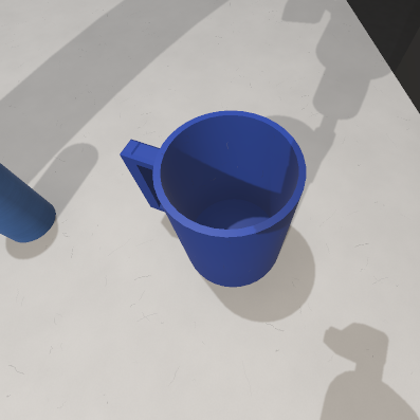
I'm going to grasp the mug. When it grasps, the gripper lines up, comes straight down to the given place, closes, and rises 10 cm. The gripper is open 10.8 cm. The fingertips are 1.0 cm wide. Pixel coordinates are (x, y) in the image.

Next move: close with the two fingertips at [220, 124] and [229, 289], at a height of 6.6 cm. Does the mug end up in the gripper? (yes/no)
yes
